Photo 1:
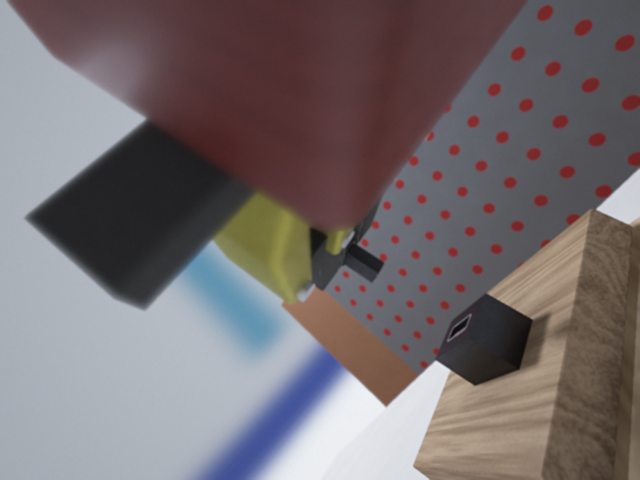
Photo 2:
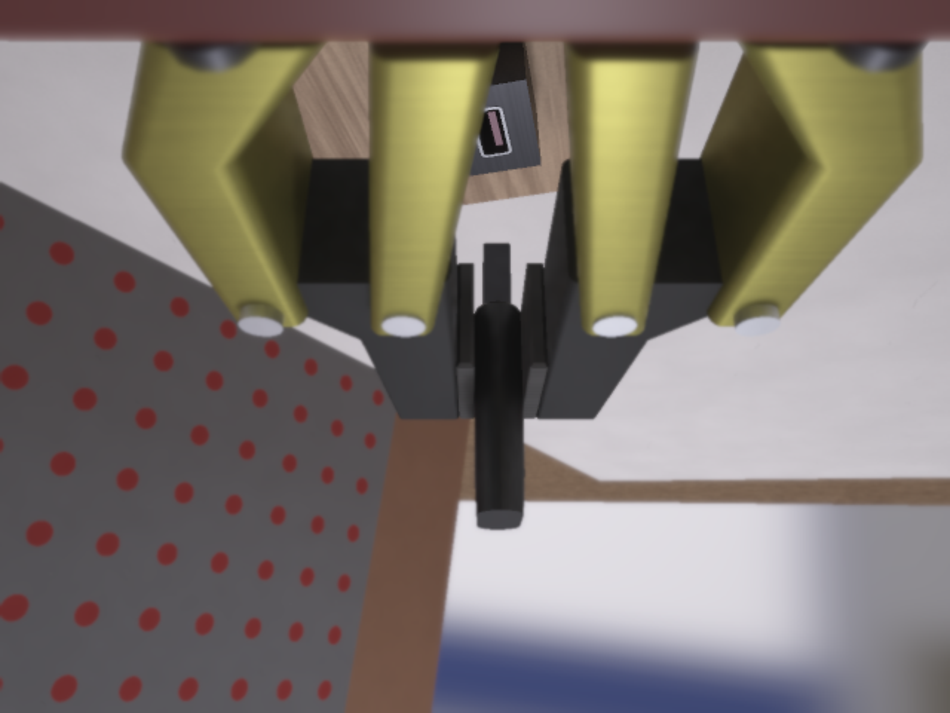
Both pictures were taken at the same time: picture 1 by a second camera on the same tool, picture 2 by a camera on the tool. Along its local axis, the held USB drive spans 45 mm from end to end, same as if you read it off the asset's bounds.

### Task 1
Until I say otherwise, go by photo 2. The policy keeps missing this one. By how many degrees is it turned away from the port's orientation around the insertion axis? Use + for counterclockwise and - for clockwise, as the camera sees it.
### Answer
-11°
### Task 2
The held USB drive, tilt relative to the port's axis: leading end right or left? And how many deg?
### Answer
2° right
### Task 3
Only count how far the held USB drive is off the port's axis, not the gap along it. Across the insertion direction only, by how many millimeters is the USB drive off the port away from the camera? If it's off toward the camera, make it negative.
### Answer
-3.3 mm
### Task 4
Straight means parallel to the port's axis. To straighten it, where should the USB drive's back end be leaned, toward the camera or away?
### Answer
It should be leaned away from the camera.
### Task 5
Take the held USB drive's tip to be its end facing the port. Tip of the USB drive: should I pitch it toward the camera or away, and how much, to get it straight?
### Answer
Toward, 2°
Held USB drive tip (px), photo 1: [378, 273]
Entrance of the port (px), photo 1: [458, 328]
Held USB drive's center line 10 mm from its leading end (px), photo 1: [353, 257]
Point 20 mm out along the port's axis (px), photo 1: [403, 294]
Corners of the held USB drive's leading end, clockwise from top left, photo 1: [385, 262], [378, 273], [372, 283], [377, 273]
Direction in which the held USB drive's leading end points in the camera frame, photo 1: [0.81, 0.54, -0.24]
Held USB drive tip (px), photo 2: [495, 261]
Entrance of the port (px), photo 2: [491, 133]
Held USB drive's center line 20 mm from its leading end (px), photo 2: [497, 367]
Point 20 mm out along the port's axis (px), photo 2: [495, 220]
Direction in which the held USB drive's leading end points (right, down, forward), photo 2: [0.00, -0.91, 0.41]
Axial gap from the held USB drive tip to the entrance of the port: 30.6 mm
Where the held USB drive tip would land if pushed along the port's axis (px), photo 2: [488, 121]
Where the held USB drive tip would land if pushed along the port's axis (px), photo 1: [463, 325]
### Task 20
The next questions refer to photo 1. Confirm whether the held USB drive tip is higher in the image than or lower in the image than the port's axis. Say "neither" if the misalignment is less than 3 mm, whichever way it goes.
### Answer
neither
